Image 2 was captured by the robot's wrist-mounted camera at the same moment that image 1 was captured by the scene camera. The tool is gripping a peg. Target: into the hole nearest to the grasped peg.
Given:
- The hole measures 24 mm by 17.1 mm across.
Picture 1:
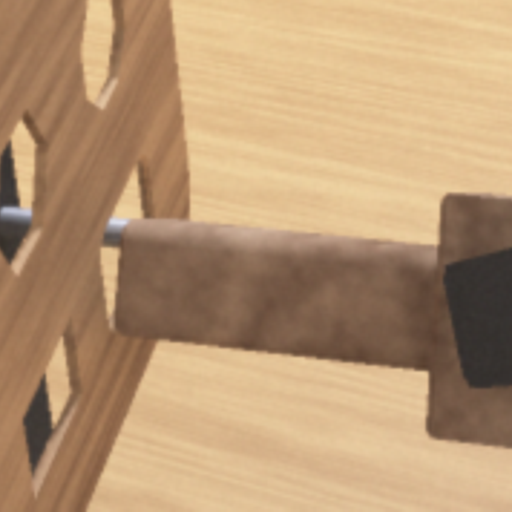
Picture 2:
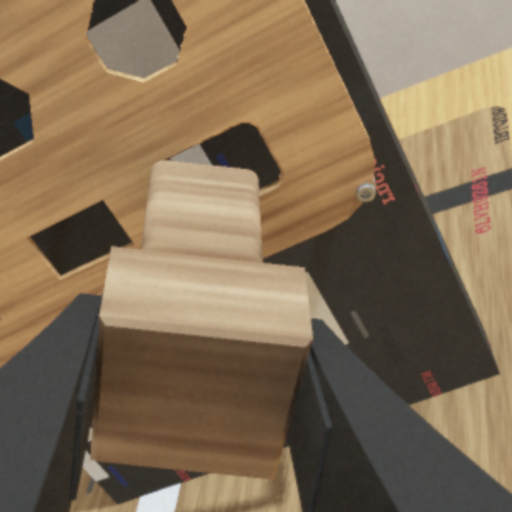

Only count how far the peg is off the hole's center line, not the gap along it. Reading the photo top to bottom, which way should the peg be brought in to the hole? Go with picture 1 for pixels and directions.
Toward the top
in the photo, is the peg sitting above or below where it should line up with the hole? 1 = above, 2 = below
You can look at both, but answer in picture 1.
2
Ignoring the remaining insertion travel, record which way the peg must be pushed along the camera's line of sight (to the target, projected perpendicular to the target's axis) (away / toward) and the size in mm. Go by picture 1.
Away, 3 mm
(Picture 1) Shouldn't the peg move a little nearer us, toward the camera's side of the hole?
No
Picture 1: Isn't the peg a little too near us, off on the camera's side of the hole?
Yes
